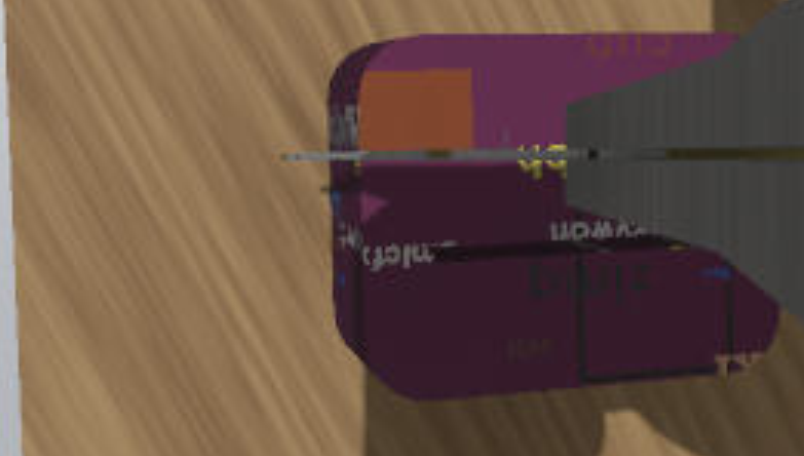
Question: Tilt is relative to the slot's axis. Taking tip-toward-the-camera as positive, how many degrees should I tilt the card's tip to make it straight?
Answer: -4 degrees
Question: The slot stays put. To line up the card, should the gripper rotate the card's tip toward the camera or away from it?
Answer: Rotate the tip 4° away from the camera.
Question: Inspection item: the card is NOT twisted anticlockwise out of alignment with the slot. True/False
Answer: True
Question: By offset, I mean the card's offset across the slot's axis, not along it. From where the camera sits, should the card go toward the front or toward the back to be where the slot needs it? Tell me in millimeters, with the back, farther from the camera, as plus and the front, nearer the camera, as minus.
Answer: +30.9 mm
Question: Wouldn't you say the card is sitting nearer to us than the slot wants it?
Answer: Yes
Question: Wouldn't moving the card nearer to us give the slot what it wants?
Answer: No
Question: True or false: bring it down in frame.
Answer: True
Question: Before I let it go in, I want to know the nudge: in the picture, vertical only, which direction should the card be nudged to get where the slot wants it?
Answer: Down
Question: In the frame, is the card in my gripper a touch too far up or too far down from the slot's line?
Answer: up
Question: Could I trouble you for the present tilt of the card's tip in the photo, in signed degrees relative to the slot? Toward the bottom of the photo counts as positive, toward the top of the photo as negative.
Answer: +4°
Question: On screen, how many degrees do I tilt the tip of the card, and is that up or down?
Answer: 4°, up
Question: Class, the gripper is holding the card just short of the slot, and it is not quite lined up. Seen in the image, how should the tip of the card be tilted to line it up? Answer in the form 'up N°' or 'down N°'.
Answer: up 4°
